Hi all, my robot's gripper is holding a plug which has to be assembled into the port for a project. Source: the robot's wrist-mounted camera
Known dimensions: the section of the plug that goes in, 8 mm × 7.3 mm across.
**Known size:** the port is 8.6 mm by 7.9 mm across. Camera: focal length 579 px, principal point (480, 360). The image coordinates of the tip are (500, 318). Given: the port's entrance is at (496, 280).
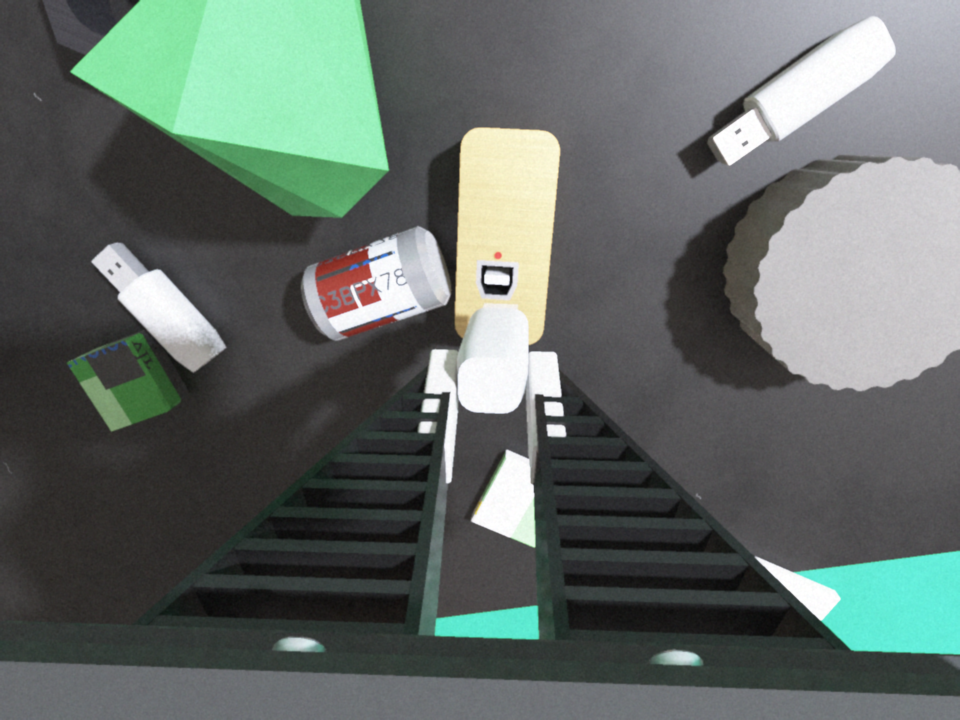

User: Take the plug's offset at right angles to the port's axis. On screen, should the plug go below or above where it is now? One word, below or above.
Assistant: above
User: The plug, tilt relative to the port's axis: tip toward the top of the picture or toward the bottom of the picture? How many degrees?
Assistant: down, 1 degree
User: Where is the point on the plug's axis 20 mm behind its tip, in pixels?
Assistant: (496, 344)
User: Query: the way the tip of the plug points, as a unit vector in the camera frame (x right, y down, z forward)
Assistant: [0.08, -0.34, 0.94]
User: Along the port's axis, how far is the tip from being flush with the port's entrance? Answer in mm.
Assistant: Unclear when looking along the axis: probably 16 to 33 mm. A side view would help.
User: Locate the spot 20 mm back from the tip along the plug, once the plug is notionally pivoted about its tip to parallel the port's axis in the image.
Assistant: (496, 346)
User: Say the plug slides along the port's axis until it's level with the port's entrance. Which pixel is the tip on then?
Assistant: (503, 298)
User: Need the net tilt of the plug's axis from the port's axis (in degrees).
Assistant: 1 degree
